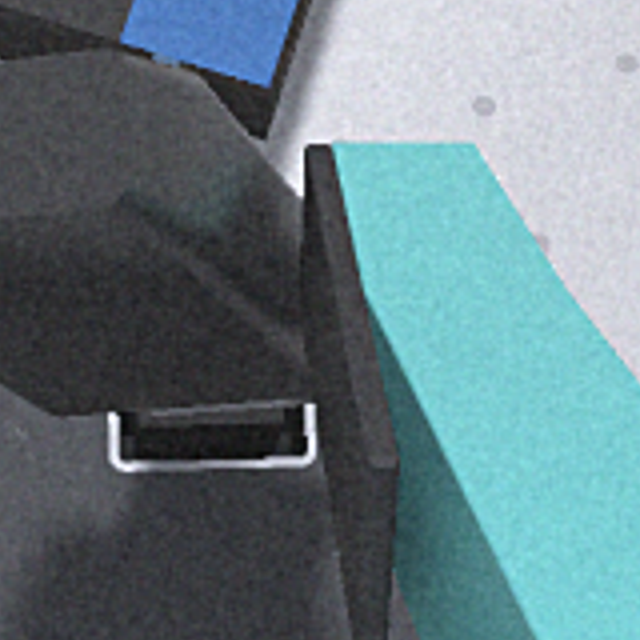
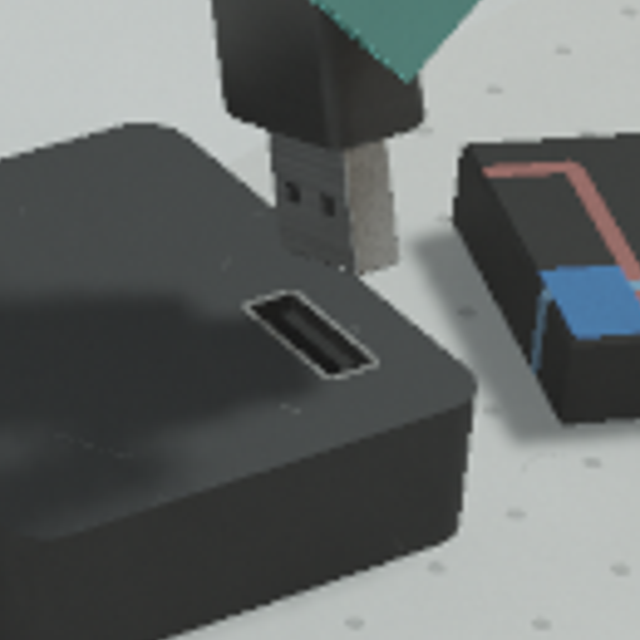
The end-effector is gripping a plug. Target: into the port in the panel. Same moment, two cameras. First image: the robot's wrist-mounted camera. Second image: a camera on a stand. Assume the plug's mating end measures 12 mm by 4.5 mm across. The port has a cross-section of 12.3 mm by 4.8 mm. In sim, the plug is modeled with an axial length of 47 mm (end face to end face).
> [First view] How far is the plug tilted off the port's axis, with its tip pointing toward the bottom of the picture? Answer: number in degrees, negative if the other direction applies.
-2
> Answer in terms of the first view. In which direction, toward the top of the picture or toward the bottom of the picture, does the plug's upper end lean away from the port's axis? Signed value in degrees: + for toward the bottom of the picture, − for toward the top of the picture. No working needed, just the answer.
2
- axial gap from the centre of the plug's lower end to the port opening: 8.5 mm
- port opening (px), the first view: (211, 424)
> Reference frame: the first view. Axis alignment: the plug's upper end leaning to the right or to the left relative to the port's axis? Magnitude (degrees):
left, 18°
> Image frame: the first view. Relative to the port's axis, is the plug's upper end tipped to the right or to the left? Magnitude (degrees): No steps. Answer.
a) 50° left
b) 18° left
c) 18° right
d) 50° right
b
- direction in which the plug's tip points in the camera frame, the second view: [0.10, 0.94, 0.32]
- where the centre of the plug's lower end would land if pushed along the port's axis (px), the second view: (331, 340)
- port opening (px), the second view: (310, 334)
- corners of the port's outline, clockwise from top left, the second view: (246, 306), (292, 292), (375, 362), (329, 377)
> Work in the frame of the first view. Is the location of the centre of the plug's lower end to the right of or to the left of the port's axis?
right
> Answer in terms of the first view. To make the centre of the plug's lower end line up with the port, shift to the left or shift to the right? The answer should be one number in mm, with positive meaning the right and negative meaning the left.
-1.6
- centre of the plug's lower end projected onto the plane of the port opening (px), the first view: (235, 409)
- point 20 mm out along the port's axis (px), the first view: (228, 340)
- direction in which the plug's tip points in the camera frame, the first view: [0.32, 0.26, 0.91]
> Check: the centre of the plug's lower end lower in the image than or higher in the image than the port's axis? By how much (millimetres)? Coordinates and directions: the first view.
higher, 1.0 mm
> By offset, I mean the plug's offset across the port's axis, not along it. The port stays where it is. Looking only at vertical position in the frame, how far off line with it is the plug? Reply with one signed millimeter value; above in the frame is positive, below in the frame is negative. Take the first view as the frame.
+1.0 mm
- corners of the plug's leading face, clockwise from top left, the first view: (150, 347), (336, 331), (339, 402), (151, 417)
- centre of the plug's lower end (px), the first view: (243, 374)
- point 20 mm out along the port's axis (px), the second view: (332, 135)
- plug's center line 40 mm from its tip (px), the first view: (27, 188)
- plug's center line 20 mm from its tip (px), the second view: (313, 29)
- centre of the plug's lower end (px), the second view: (340, 256)
